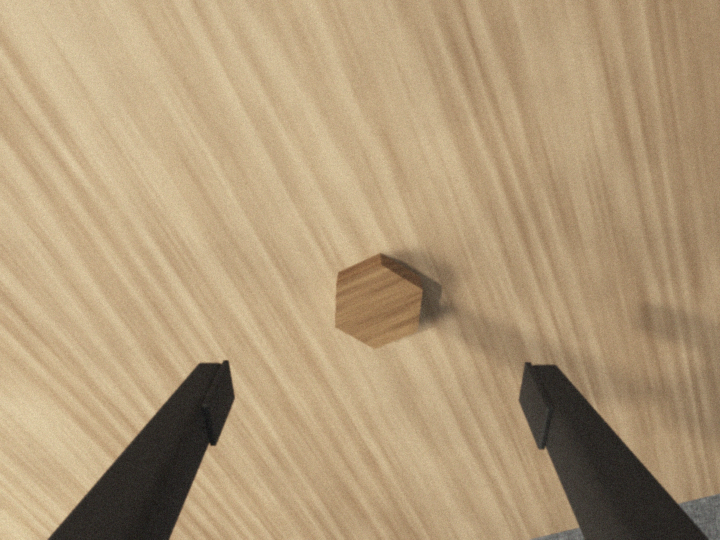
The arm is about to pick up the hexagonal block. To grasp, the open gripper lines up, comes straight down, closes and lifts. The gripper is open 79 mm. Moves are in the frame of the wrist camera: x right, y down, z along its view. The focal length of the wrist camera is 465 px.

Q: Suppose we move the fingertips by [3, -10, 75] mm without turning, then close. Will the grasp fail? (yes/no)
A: yes

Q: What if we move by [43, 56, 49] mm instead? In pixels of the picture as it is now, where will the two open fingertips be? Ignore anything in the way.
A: [381, 496] and [592, 499]

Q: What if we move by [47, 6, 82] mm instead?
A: [385, 350] and [562, 351]

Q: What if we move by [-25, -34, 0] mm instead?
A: [143, 255] and [430, 254]

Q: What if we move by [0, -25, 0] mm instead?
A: [232, 287] and [521, 287]
